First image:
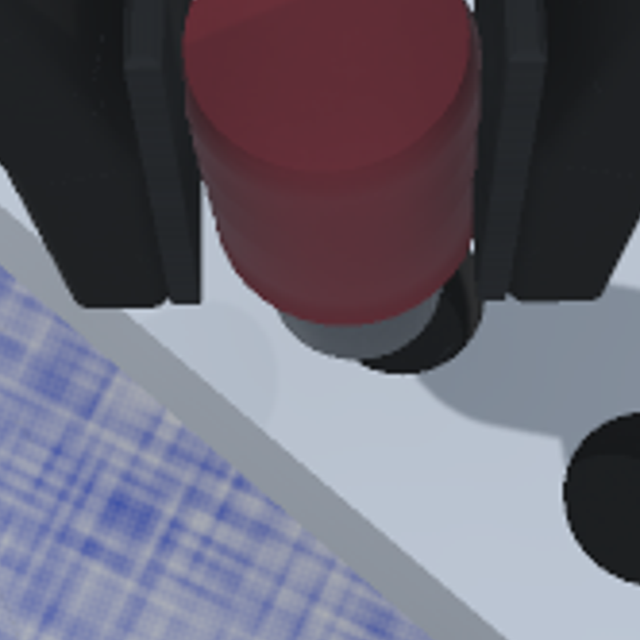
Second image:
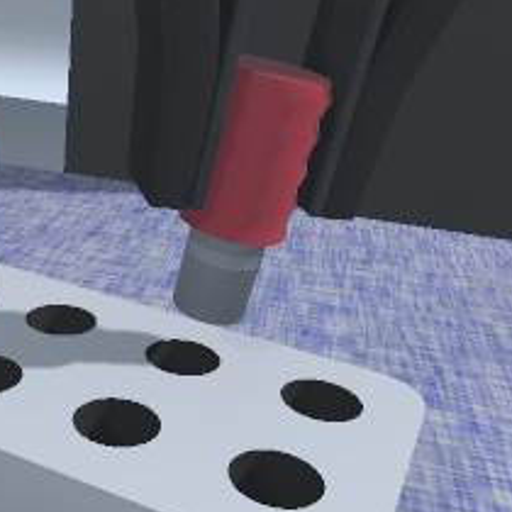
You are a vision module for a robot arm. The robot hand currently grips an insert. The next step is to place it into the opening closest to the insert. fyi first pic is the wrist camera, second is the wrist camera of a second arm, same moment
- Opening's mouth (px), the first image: (400, 291)
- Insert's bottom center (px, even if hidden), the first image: (356, 280)
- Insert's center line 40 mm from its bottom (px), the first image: (330, 74)
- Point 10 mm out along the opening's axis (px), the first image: (410, 259)
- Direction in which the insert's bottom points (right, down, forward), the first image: [0.06, 0.41, 0.91]
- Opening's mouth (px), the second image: (182, 356)
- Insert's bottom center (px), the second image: (207, 307)
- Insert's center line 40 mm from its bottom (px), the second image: (267, 100)
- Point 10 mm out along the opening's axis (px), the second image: (188, 310)
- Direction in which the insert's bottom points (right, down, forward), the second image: [-0.20, 0.85, 0.48]
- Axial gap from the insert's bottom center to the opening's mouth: 9.6 mm
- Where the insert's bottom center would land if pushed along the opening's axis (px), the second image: (201, 351)
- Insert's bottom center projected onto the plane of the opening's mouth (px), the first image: (349, 311)

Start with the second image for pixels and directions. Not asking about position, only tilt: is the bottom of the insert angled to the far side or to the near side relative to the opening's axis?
Far side

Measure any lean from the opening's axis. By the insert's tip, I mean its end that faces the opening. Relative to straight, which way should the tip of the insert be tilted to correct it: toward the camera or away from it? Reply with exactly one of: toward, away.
toward

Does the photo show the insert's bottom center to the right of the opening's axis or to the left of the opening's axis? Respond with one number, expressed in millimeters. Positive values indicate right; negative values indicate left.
+3.5

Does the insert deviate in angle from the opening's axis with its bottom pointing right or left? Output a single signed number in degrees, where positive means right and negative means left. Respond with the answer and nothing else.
-7

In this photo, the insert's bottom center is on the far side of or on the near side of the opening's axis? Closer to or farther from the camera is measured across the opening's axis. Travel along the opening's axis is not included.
Far side

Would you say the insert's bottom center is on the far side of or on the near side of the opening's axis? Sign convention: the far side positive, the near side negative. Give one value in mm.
+3.3

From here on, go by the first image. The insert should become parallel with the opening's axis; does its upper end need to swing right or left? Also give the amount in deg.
Right, 7 deg

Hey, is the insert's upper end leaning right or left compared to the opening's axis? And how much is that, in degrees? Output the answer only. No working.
Left, 7 deg

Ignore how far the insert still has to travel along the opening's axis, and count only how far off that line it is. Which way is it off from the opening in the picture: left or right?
Left
